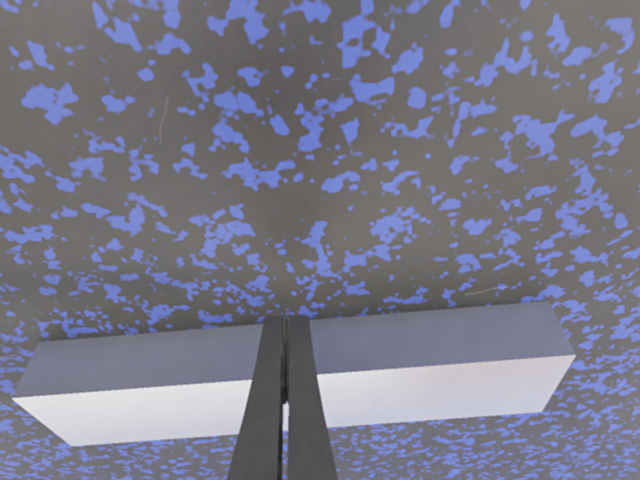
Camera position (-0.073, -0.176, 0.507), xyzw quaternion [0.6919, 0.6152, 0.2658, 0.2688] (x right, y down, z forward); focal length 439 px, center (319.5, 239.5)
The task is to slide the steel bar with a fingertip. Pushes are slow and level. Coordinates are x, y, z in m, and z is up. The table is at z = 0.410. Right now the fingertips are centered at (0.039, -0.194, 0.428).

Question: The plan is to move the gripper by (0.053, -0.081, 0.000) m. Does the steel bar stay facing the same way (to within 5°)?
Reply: No.

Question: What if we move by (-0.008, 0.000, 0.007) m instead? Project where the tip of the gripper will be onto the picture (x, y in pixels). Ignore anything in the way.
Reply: (282, 325)
